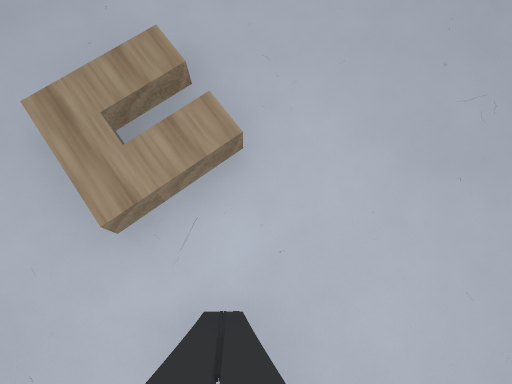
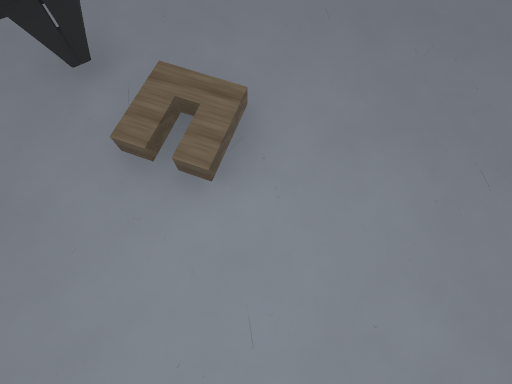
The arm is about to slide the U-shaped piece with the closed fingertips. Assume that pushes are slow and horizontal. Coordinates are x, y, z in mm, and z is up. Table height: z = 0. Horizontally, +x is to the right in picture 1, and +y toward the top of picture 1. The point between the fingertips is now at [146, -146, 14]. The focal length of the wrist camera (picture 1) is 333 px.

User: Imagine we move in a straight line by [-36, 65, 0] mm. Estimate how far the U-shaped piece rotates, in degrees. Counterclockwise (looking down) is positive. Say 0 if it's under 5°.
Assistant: 0
